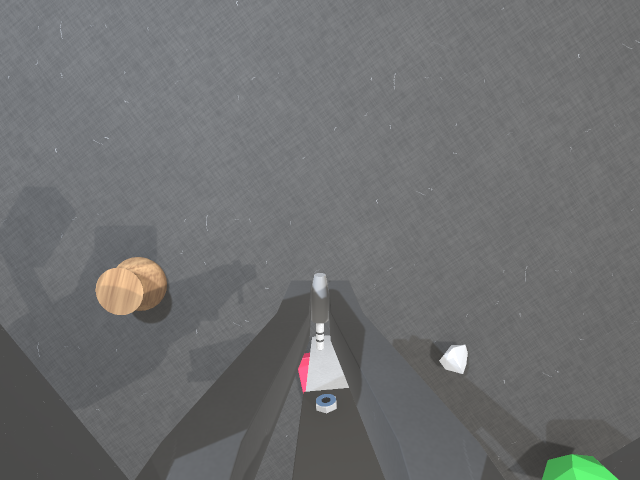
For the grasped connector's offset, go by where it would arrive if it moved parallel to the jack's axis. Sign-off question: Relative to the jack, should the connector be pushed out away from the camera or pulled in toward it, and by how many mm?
Out away from the camera, 1.3 mm

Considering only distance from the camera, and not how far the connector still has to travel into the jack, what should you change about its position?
Move it farther from the camera

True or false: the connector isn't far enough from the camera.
True

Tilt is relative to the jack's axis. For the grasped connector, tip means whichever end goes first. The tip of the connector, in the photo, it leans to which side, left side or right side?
left

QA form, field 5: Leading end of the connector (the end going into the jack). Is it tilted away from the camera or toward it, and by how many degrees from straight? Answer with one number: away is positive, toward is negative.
9°
